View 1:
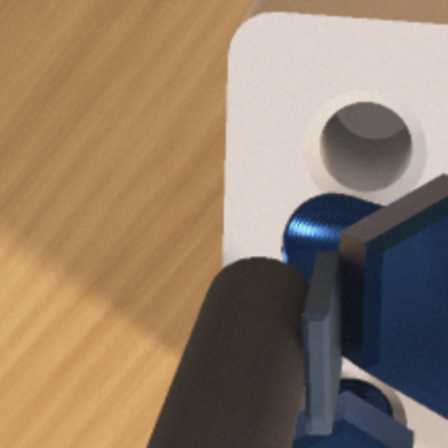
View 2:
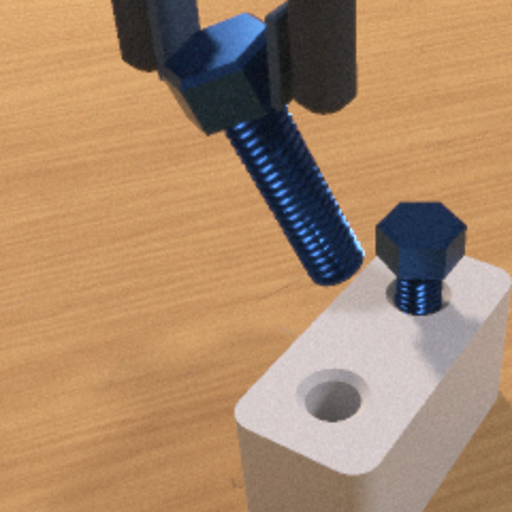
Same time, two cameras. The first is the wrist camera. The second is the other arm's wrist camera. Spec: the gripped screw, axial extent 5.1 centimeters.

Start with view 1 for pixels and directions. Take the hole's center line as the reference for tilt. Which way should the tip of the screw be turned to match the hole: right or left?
Right

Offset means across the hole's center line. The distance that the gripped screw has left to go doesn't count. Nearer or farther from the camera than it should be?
farther

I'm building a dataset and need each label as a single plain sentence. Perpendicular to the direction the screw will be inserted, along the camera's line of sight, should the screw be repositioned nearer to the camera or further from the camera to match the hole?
It should be repositioned nearer to the camera.

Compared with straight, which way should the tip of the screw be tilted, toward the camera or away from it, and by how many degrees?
Toward the camera, 16°

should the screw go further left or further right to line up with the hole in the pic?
further right
